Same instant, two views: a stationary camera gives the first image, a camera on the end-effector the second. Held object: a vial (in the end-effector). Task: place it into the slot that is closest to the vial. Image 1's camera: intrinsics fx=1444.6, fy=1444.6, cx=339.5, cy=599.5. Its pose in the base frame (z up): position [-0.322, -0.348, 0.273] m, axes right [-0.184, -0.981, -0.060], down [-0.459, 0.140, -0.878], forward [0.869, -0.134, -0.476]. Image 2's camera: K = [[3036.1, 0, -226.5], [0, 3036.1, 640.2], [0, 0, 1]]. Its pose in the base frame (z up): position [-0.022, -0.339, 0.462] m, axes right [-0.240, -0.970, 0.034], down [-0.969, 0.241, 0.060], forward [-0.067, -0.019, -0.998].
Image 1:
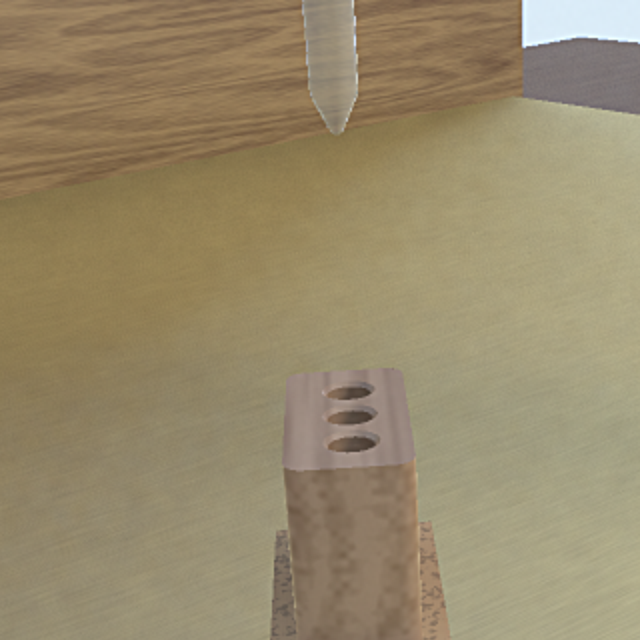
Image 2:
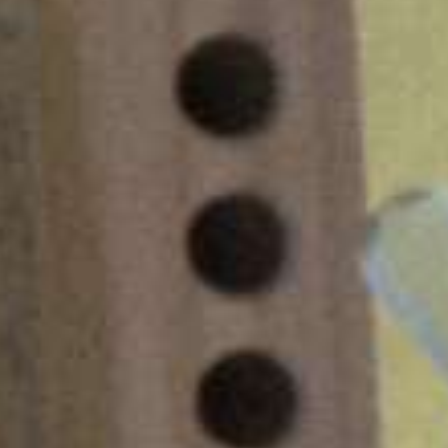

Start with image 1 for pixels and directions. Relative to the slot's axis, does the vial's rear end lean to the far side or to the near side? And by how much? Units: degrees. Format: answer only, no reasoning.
Near side, 19°

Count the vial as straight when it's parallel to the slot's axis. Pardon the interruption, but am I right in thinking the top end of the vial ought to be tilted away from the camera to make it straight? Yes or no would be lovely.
Yes

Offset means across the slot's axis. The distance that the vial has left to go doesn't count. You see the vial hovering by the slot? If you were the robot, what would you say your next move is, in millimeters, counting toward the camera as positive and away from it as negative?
-3 mm
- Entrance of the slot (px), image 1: (350, 414)
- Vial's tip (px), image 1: (336, 131)
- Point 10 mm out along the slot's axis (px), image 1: (347, 373)
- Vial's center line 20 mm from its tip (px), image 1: (330, 39)
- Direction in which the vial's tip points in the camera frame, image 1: [0.06, 0.67, 0.74]
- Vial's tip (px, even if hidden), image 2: (395, 219)
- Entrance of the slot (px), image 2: (237, 242)
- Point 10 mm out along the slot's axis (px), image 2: (256, 235)
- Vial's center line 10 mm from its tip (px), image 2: (425, 252)
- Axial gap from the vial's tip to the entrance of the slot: 63 mm
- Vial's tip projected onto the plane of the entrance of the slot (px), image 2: (247, 268)
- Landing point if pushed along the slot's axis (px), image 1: (353, 418)
